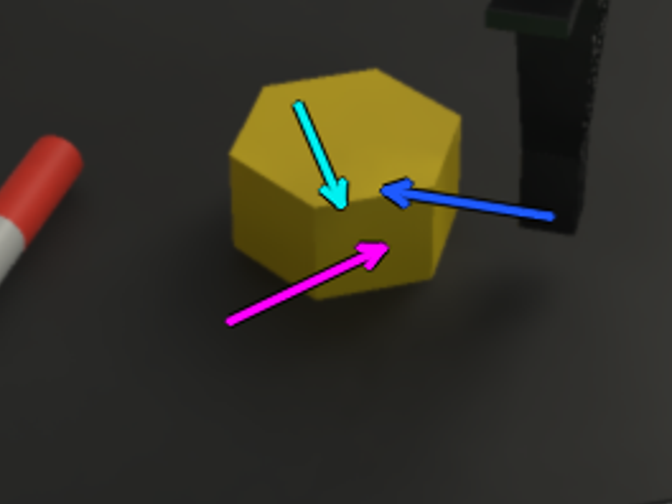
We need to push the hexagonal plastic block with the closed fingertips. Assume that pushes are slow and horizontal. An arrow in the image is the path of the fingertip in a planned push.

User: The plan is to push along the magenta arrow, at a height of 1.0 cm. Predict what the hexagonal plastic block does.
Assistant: It slides, and turns counterclockwise by about 30° (seen from above).
